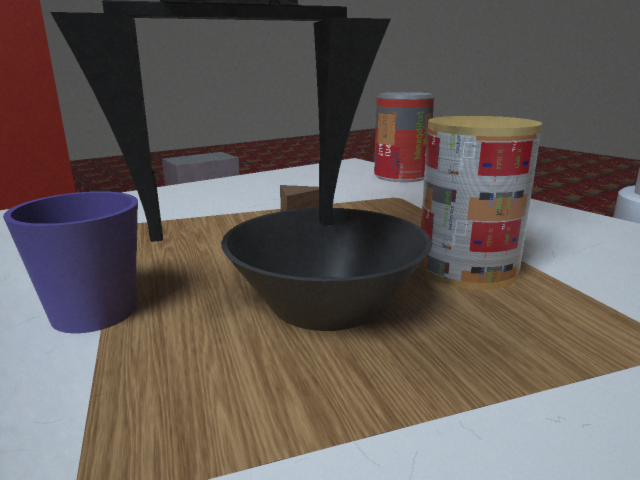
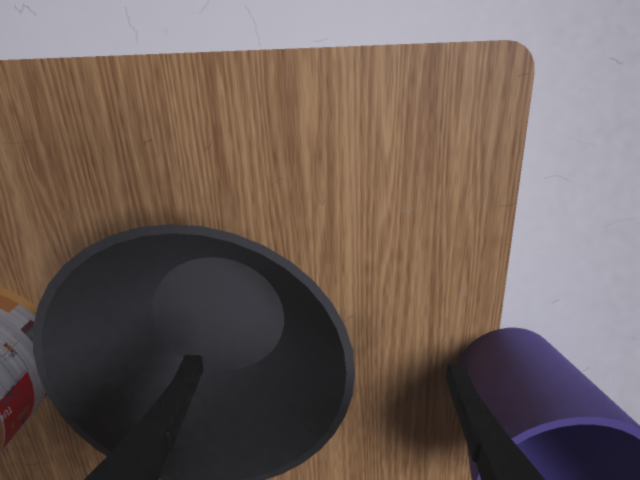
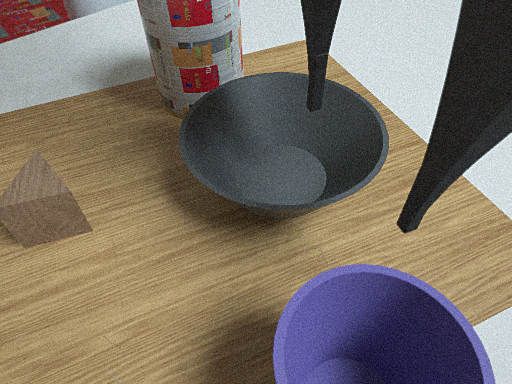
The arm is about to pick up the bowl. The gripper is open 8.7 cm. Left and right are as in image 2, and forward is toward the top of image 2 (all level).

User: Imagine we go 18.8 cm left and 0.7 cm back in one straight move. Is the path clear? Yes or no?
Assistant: No
